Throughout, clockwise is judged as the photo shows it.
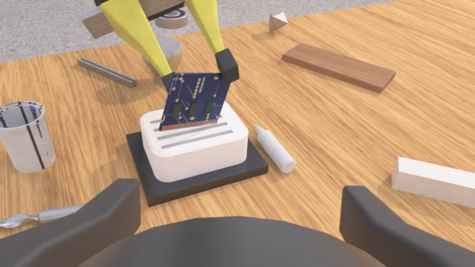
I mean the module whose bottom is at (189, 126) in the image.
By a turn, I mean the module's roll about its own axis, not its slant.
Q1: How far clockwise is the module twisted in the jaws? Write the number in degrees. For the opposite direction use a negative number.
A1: -23

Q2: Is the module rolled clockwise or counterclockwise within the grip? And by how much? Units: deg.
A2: counterclockwise, 23 deg
